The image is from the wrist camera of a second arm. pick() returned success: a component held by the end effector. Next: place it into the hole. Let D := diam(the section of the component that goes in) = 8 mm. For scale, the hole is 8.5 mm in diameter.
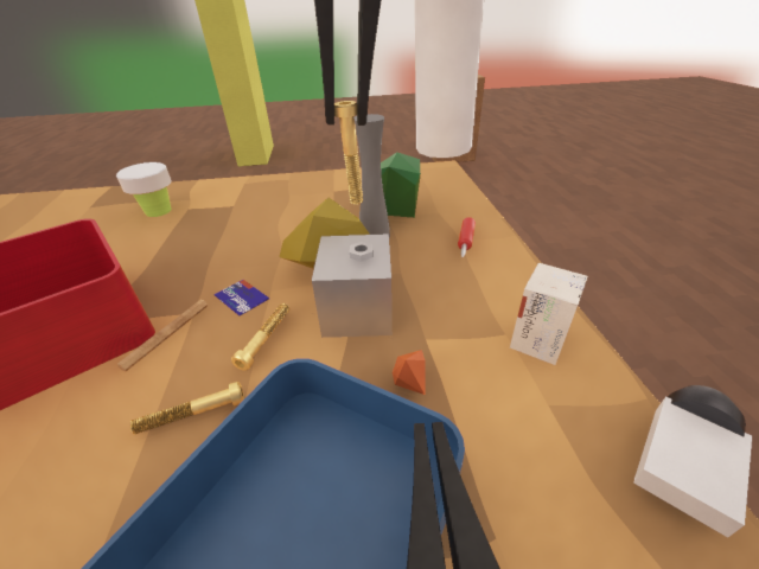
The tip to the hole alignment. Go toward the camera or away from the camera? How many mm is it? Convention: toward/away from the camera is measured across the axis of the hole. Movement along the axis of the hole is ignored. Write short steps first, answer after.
Tip at (356, 201), hole at (361, 248)
Gap along the axis ≈ 30.4 mm
Pushed straight in, it lands at (359, 245)
Its miss has a component of 3.2 px away from the camera
Scale that way ≈ 0.81 px/mm
Offset = 3.2 / 0.81 = 4.0 mm
Answer: toward, 4.0 mm
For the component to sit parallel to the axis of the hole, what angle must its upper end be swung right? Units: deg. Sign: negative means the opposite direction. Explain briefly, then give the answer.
Tip at (356, 201)
50 mm back along its center line: (346, 112)
If it were straight, that would be at (350, 112)
The difference has a component of 4.1 px left
At about 1.93 px/mm, that's 4.1 / 1.93 = 2.1 mm
Its upper end leans asin(2.1 / 50) = 2° that way, so its tip points right
Answer: 2
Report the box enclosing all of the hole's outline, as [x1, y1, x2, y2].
[354, 244, 367, 251]
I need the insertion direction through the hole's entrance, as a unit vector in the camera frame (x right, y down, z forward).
[0.03, 0.80, 0.60]
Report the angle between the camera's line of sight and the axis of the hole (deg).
59°
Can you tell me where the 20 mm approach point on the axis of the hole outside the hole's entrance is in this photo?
(359, 220)
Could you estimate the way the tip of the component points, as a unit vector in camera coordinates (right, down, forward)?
[0.07, 0.79, 0.61]
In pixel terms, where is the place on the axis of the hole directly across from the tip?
(357, 204)
